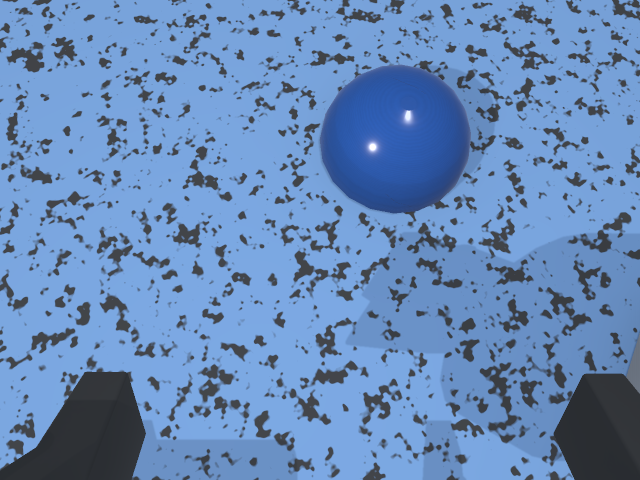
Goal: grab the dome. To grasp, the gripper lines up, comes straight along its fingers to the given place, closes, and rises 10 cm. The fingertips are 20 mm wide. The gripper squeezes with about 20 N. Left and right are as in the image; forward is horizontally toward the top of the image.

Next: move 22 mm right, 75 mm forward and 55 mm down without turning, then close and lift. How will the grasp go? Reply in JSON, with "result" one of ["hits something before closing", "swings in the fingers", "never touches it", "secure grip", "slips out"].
{"result": "slips out"}

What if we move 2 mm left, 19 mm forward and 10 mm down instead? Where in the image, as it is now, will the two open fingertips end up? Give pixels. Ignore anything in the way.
(151, 313) and (525, 316)
